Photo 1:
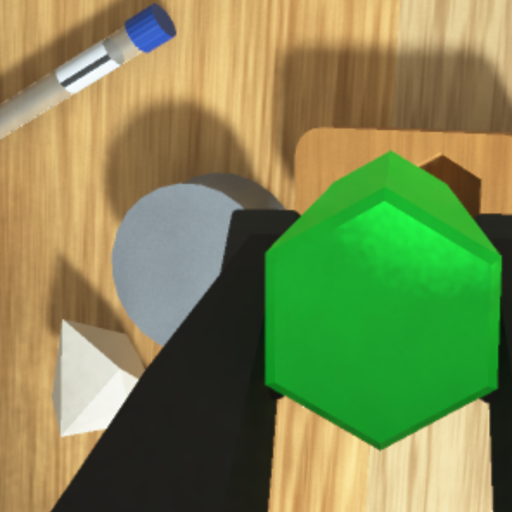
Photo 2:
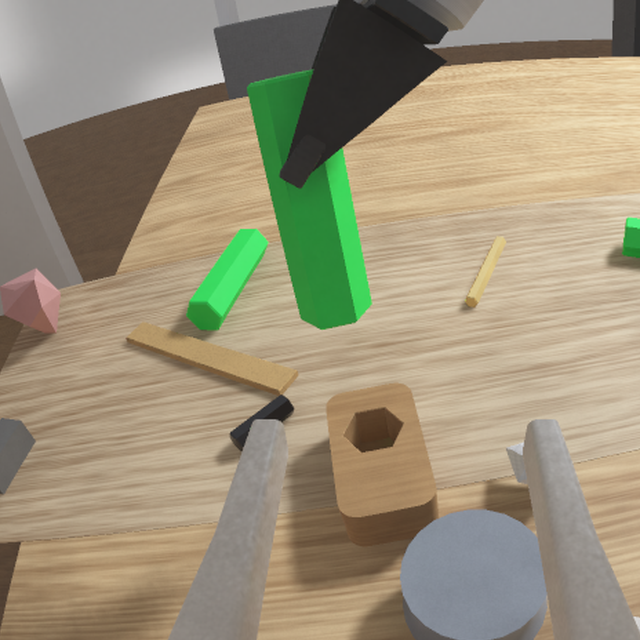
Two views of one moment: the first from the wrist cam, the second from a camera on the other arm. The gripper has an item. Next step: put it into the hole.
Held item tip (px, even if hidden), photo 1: [389, 214]
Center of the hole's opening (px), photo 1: [439, 200]
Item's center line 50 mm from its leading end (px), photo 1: [387, 252]
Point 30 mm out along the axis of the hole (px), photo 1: [422, 212]
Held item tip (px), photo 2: [337, 314]
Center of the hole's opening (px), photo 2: [372, 429]
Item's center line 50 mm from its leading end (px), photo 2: [310, 193]
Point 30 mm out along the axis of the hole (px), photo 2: [363, 384]
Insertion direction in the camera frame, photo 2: [0.09, 0.72, 0.69]
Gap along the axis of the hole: 70.9 mm
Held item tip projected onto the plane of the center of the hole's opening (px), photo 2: [362, 431]
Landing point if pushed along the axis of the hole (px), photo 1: [440, 184]
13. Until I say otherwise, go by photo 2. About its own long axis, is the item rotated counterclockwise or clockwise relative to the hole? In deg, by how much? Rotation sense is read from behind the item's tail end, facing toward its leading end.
Counterclockwise, 1 degree
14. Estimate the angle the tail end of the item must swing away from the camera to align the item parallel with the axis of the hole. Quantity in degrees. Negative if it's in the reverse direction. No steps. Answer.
-12
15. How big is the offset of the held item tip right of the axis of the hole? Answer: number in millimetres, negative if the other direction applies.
-5.0
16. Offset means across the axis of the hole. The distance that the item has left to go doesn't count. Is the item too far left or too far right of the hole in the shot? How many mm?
Left, 5.0 mm
